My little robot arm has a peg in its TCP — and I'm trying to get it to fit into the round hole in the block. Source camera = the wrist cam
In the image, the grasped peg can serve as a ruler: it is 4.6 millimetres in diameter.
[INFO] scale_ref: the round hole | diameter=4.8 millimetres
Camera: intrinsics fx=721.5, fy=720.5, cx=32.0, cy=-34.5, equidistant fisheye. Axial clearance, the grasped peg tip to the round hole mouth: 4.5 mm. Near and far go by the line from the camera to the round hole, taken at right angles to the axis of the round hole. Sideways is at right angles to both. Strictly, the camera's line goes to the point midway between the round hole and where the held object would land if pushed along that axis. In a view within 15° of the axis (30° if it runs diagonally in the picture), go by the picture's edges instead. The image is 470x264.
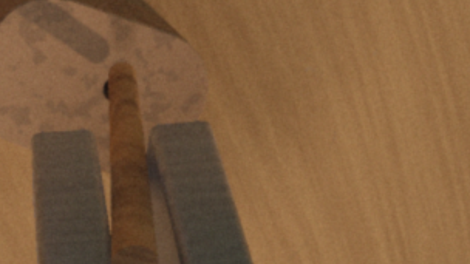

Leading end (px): x=122, y=75
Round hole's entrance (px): x=116, y=89
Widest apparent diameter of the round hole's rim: 28 px
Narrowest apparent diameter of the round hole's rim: 26 px
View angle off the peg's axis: 21°
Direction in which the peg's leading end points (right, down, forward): [0.09, -0.21, 0.97]
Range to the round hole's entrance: 12.4 cm
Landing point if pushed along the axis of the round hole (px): x=118, y=67

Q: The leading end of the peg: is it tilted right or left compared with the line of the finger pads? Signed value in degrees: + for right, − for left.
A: 7

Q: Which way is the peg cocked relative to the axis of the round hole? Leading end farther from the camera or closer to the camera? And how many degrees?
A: 1° closer

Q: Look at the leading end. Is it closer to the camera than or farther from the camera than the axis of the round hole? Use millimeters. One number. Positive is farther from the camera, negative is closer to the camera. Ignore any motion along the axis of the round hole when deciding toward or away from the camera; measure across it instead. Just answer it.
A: -3

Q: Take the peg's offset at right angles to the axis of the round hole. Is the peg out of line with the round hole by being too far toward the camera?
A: Yes

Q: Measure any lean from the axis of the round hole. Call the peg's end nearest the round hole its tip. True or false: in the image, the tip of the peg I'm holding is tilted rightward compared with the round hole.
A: True

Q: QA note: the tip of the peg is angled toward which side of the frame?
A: Right

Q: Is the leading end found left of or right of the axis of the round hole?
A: Right

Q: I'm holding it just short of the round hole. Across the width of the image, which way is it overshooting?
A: To the right.
